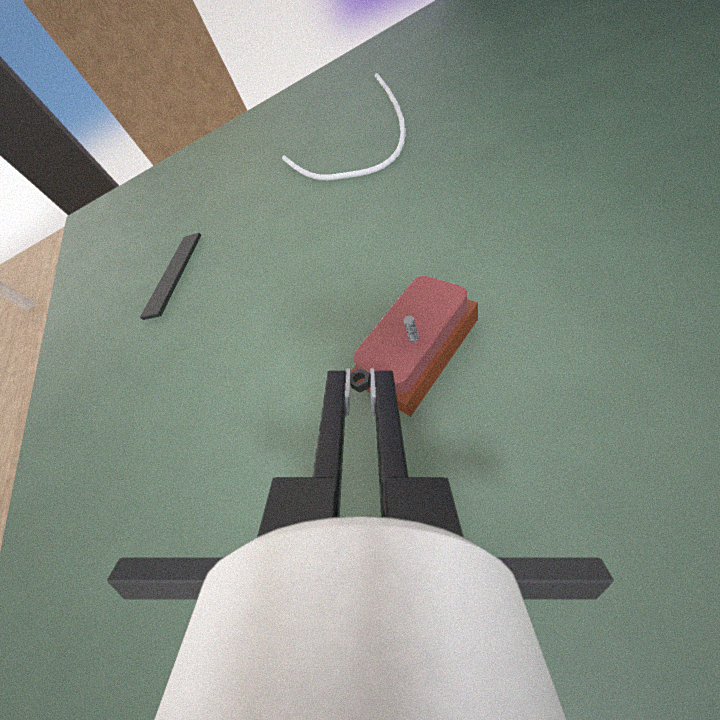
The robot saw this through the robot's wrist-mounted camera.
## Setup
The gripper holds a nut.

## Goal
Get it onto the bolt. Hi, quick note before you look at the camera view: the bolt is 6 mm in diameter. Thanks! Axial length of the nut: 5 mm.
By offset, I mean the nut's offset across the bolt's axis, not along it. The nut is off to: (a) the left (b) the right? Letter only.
a
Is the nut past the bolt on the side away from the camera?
No
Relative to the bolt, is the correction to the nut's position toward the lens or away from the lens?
Away from the lens
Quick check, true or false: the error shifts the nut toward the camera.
True
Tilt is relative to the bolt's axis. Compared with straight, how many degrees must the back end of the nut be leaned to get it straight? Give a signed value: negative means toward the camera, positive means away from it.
-8°
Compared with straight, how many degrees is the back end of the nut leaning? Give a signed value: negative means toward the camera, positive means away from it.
+8°
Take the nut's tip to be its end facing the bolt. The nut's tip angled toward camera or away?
toward
